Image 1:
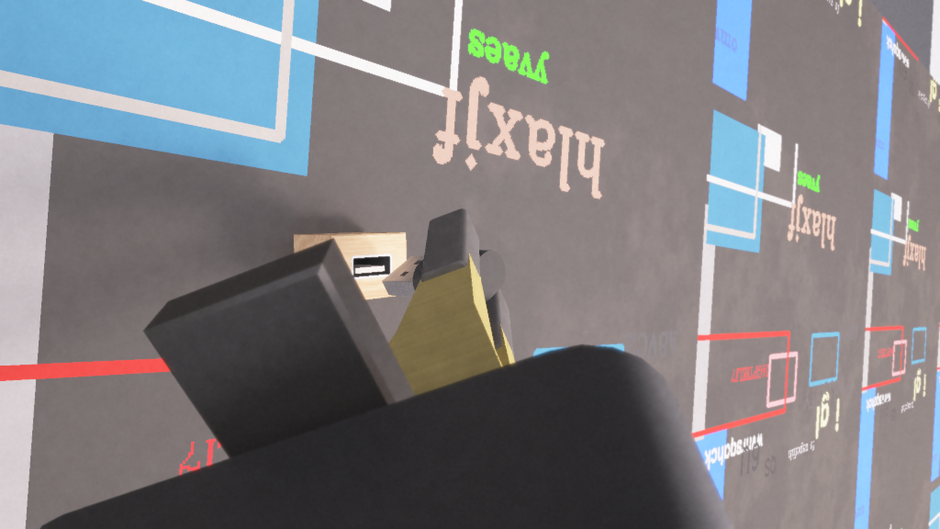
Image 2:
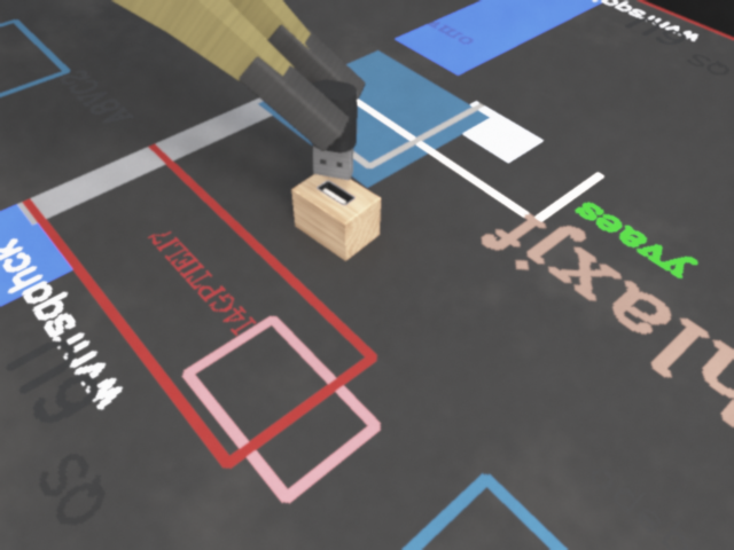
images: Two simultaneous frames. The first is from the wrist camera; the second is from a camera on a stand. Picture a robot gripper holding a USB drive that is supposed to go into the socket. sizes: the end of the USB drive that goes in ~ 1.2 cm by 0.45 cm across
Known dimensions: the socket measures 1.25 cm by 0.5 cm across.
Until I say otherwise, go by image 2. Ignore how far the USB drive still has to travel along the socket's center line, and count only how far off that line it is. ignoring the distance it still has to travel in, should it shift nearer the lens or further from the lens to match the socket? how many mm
further from the lens, 2.1 mm
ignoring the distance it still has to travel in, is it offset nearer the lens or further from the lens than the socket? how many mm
nearer the lens, 2.1 mm
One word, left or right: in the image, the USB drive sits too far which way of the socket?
left
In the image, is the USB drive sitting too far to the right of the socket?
No
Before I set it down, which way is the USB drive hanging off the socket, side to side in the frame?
Left
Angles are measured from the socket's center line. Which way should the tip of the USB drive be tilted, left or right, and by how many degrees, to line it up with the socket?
Right, 2 degrees
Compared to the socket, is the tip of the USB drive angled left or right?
Left.
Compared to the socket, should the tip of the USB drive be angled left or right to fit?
Right.
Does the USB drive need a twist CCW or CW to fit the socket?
It needs a 29° twist CW.
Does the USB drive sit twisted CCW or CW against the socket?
It sits twisted 29° CCW.
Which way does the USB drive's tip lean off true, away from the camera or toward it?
Toward
